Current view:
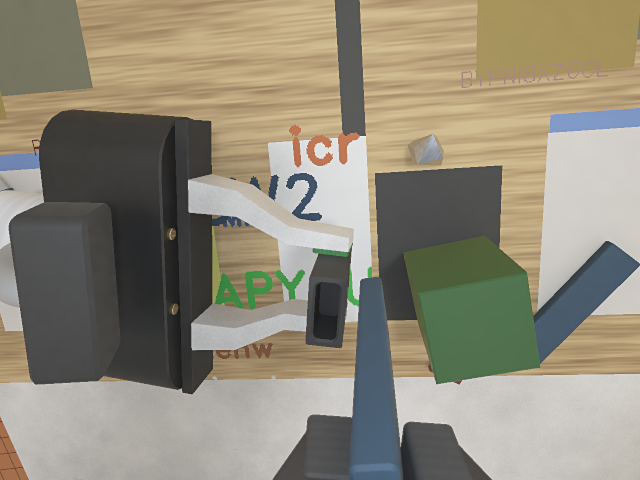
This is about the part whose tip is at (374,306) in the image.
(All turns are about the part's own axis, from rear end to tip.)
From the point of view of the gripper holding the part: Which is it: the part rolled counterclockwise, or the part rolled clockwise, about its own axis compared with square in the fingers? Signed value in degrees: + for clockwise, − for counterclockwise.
-13
